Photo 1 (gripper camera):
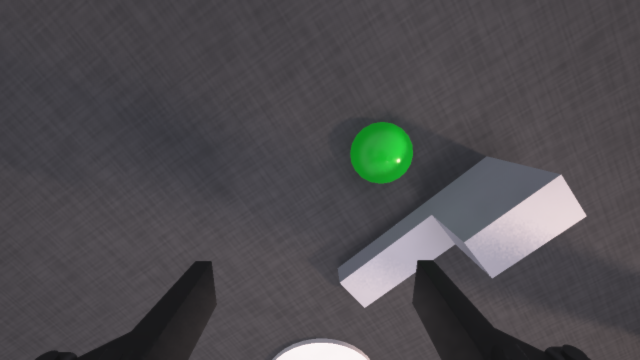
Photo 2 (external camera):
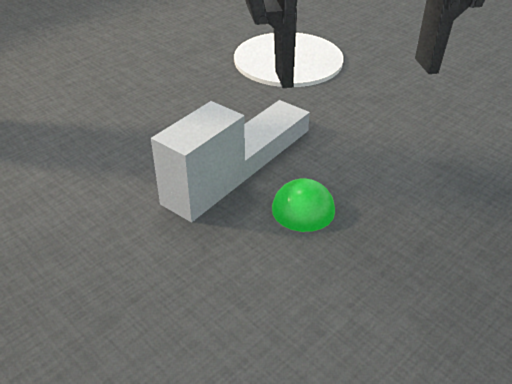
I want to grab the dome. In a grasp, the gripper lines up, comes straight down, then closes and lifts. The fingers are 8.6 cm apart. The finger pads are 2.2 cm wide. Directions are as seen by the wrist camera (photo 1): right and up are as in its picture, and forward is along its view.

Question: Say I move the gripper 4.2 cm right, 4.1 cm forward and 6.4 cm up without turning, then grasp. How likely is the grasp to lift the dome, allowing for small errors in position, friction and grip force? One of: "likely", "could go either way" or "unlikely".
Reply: could go either way
